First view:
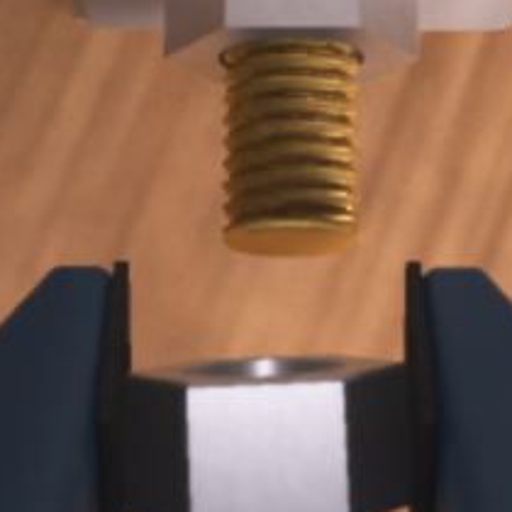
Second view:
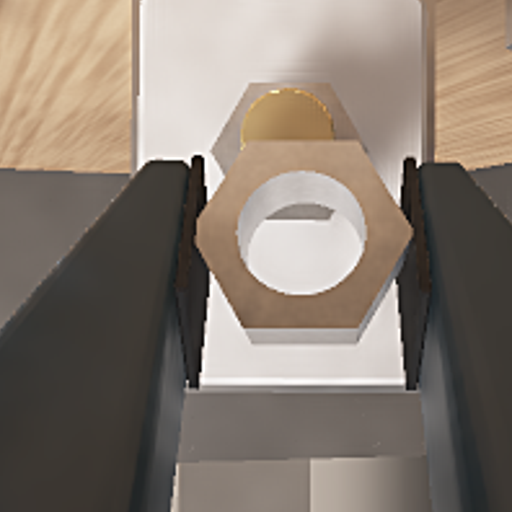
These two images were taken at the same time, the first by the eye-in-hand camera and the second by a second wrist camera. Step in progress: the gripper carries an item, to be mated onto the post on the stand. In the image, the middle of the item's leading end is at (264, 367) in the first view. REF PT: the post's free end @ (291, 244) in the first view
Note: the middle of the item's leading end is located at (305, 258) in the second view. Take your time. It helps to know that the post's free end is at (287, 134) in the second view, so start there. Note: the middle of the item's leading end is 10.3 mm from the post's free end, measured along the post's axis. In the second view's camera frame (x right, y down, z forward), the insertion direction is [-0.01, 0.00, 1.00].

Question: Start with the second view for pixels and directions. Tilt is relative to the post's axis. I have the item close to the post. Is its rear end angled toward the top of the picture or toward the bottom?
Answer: Top

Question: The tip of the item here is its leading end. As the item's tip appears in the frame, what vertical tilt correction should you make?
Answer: Tip tilted up

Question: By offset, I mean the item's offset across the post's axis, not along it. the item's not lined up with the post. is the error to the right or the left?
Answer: to the right

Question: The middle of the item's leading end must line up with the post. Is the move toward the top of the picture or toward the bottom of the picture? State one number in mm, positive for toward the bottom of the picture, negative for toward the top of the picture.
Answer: -12.7

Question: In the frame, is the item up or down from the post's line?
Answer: It's down from the line in the frame.

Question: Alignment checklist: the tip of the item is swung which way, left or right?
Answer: right
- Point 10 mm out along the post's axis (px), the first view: (291, 392)
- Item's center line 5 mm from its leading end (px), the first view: (267, 450)
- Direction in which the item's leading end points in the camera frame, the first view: [-0.04, -0.98, 0.20]
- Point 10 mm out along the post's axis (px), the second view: (285, 119)
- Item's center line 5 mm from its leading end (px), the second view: (303, 243)
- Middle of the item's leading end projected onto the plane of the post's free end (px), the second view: (305, 259)
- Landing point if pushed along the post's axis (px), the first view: (264, 203)

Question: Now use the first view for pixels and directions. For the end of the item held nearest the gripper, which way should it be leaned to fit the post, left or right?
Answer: left

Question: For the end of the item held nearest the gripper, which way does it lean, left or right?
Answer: right

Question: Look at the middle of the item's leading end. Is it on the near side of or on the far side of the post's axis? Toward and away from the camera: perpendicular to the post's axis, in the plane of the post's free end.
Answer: Near side

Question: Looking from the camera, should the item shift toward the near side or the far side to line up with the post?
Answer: Far side
